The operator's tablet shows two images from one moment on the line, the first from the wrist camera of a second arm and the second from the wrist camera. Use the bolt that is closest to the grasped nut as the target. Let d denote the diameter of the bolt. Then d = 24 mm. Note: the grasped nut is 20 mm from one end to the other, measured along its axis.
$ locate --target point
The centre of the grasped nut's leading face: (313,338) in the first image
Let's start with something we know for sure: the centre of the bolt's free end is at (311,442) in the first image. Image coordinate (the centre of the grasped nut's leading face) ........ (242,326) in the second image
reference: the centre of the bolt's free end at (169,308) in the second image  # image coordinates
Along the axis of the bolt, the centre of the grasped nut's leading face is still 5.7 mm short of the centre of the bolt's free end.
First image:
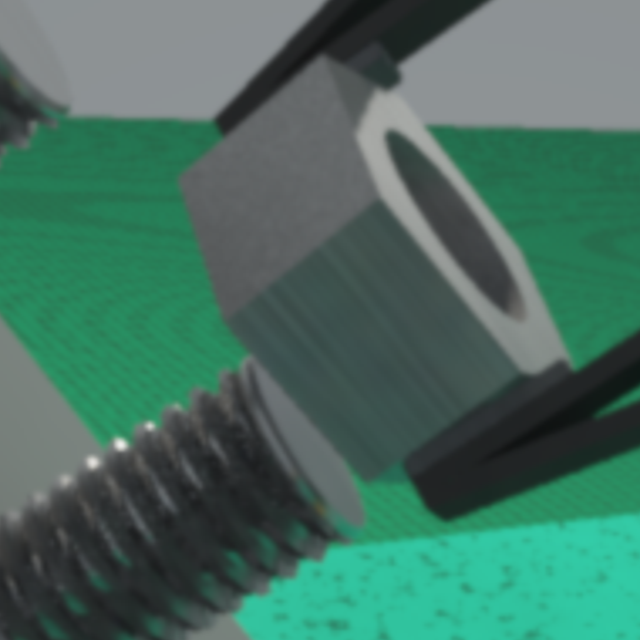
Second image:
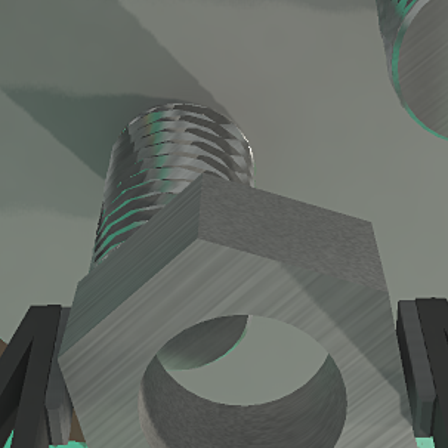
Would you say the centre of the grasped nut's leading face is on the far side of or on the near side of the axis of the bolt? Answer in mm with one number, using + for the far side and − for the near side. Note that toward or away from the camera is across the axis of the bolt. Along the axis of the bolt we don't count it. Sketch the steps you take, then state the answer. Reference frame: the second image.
The second image: leading end at (242,326), bolt at (169,308)
The first image: leading end at (313,338), bolt at (311,442)
Let g be the gap along the axis, d the offset away from the second image's camera, and s the offset to the right in the second image
s ≈ 9.9 mm
In the second image it looks 1.4 mm out along the axis: 0.59 g + 0.81 d - 0.04 s = 1.4
In the first image it looks 6.3 mm out along the axis: 0.98 g + 0.18 d + 0.1 s = 6.3
Solving: g = 5.8 mm, d = -2.0 mm
Answer: -2.0
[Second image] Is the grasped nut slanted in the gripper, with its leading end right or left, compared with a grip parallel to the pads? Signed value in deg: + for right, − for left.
1
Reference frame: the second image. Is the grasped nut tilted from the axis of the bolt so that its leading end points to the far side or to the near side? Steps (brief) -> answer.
If it were straight, the grasped nut would be seen about 37° from end-on
It's seen about 28° from end-on
Its back end leans 37 - 28 = 9° to the near side, so its leading end points to the far side
Answer: far side
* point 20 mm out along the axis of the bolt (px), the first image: (464,346)
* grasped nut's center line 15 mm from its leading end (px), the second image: (242,384)
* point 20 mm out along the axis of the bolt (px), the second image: (159,403)
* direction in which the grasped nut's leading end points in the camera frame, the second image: [-0.02, -0.47, 0.88]
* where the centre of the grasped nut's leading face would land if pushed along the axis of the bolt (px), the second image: (242,301)
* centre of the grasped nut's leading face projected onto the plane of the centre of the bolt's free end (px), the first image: (270,365)
